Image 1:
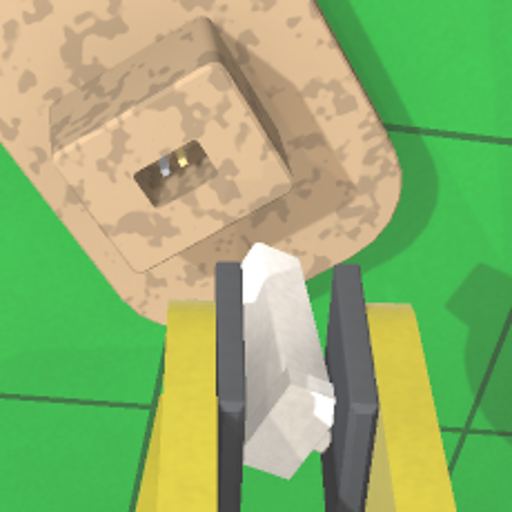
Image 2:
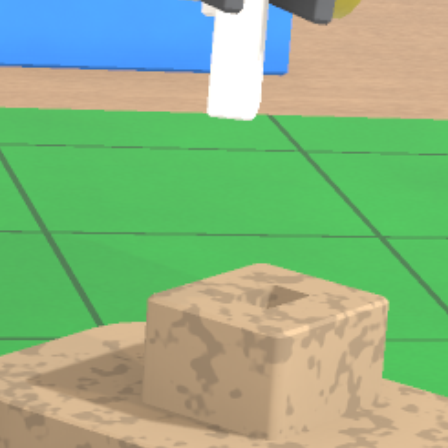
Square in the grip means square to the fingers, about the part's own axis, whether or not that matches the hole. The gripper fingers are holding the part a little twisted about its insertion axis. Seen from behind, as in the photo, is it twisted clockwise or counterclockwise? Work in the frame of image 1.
Clockwise

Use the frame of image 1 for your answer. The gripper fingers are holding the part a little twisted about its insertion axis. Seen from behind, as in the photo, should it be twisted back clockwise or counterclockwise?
Counterclockwise

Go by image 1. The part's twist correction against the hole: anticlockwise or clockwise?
The twist correction is clockwise.

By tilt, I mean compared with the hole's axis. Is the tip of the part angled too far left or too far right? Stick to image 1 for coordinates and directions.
Too far right

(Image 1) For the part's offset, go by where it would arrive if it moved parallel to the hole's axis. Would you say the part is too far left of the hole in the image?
No

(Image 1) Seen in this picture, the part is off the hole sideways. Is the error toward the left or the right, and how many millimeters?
Toward the right, 5 mm
